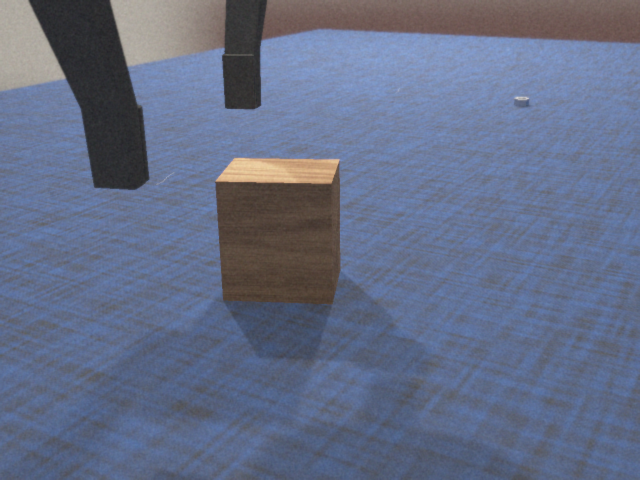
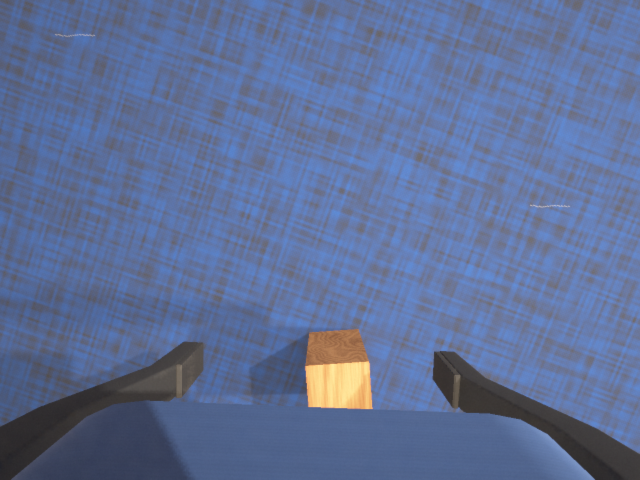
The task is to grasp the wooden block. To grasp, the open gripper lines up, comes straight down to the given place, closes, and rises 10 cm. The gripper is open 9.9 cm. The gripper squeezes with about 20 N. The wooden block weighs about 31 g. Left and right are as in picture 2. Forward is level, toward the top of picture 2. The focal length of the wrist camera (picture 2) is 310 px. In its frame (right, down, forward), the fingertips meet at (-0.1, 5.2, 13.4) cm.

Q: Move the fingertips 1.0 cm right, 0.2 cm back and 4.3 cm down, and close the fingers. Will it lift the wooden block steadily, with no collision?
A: No.
